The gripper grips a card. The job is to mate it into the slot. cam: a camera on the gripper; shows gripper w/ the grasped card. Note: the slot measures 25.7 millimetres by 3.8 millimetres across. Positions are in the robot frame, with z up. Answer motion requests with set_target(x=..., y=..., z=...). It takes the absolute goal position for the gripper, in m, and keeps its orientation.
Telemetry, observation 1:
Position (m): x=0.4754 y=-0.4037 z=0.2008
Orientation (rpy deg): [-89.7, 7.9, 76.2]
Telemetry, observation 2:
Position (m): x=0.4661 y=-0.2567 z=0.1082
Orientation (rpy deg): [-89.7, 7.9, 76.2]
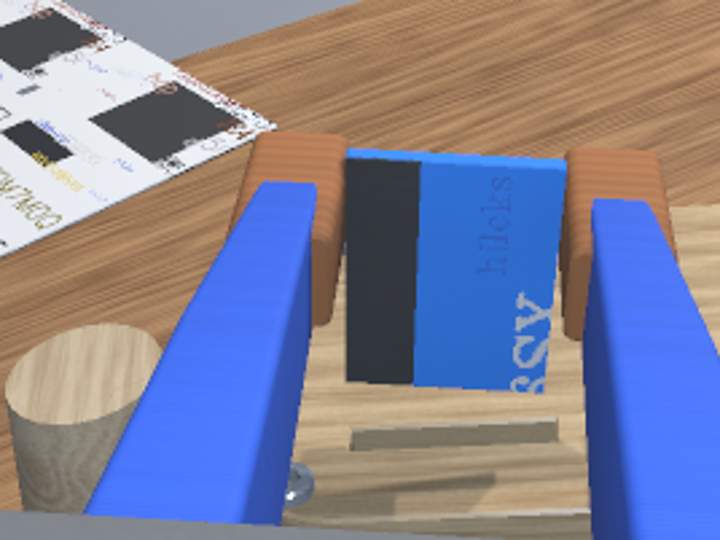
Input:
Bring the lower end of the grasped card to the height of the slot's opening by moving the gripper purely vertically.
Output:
set_target(x=0.4661, y=-0.2567, z=0.0999)

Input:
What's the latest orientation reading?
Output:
[-89.7, 7.9, 76.2]
